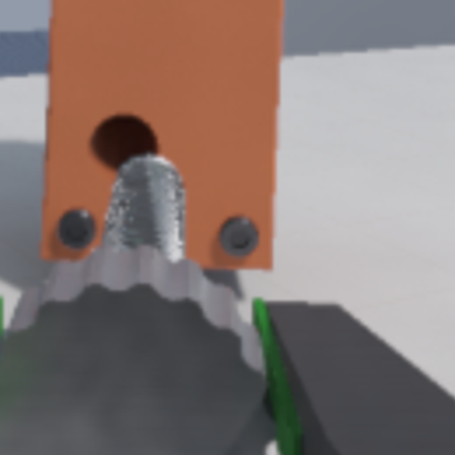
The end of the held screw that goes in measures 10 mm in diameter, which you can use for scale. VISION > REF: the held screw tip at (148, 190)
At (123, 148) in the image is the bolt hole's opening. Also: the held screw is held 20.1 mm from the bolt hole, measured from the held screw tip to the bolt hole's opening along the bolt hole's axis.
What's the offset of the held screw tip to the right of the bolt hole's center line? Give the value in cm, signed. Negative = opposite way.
0.3
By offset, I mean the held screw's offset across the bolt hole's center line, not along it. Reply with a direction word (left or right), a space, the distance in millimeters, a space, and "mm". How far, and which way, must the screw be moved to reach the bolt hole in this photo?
left 3 mm
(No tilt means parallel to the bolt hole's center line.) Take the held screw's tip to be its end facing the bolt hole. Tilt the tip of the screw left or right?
Left
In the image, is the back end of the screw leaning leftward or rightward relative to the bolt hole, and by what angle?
Leftward, 2.7°
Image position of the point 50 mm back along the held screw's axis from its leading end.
(132, 352)
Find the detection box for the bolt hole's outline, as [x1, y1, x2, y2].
[89, 113, 158, 183]
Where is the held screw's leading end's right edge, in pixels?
(184, 191)
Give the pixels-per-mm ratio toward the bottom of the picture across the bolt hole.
6.5
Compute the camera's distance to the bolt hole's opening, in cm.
18.2 cm
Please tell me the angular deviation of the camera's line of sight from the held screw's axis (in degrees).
16.8°
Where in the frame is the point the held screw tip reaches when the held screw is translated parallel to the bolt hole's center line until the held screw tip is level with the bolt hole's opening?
(146, 151)
